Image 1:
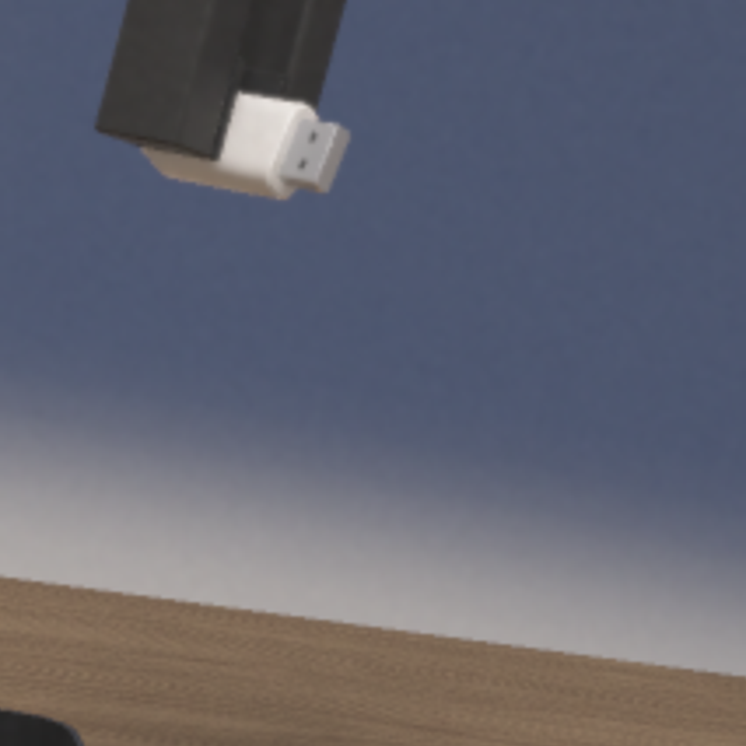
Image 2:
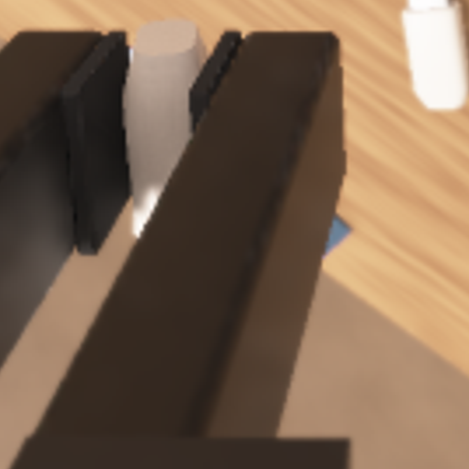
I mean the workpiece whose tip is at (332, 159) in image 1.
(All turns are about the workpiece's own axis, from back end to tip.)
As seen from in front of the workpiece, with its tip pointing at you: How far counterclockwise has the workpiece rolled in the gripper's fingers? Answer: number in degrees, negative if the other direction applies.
-11.0
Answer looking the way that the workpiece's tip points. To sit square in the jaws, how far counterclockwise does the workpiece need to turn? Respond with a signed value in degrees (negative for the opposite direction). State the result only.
-11.0
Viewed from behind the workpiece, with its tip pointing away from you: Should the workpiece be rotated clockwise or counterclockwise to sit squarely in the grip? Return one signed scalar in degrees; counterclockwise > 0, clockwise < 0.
-11.0
